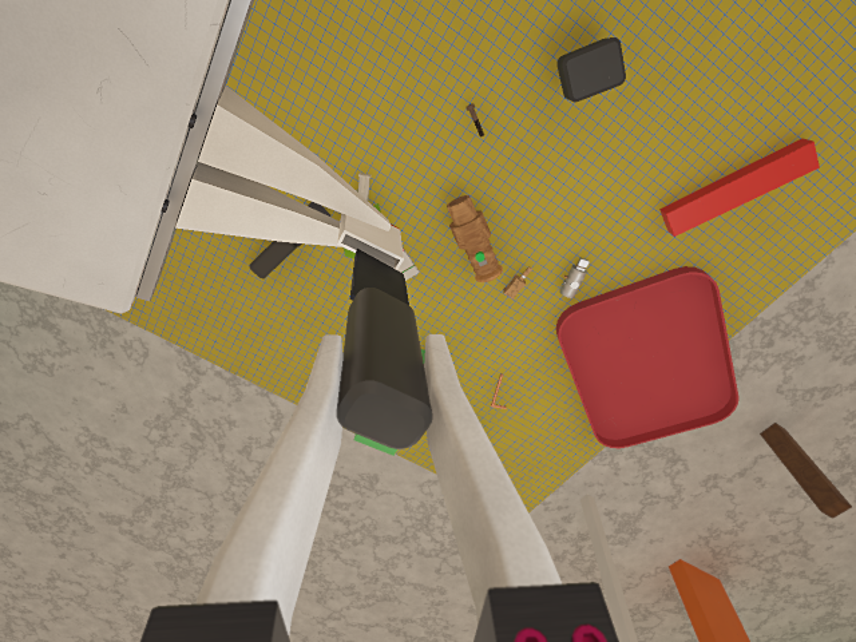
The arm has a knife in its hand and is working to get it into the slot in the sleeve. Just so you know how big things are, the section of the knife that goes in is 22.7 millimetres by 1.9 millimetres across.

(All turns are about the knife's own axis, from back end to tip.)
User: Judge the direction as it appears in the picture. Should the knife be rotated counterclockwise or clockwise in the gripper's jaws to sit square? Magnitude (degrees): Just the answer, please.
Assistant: counterclockwise, 30 deg
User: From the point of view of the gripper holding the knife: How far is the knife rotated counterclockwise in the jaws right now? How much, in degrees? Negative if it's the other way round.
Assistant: -30
